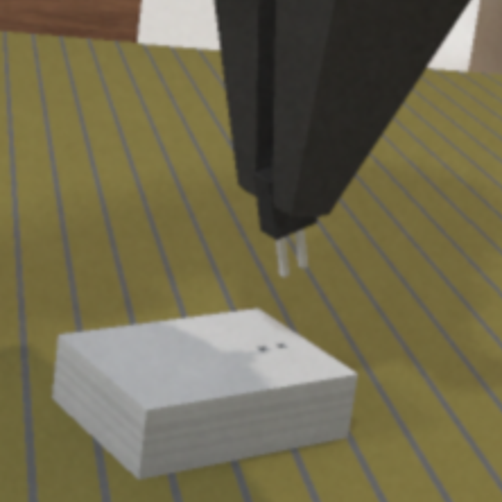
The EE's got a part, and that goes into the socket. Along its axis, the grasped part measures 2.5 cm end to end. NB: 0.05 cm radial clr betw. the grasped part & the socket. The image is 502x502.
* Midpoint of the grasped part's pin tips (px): x=294, y=270
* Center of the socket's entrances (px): x=273, y=346
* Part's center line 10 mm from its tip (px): x=289, y=231
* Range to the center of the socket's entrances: 31.8 cm
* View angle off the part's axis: 59 deg
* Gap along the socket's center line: 17.8 mm
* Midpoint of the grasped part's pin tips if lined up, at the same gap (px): x=283, y=271
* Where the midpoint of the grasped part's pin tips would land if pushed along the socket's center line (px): x=283, y=345
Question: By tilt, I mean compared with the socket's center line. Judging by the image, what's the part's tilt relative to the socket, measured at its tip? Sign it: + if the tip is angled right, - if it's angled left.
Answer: 13°
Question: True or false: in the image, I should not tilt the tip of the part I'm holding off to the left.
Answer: False
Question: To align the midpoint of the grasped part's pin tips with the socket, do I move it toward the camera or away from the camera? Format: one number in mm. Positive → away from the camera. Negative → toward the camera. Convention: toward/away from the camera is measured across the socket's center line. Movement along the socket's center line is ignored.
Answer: -1.6
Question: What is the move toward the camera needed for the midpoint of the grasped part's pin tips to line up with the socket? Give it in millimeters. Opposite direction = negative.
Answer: 1.6
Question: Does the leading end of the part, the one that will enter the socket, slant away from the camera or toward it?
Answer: away
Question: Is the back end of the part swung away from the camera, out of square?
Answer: No
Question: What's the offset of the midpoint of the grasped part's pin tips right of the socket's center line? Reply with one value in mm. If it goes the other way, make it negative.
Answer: 2.3
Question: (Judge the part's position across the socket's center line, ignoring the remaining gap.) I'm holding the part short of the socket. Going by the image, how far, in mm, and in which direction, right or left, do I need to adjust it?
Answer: 2.3 mm, left
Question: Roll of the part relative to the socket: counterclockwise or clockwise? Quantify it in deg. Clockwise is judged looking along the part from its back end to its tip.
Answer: Can't tell exactly from this view: somewhere between 27 deg clockwise and 9 deg counterclockwise. A closer look or another angle would help.
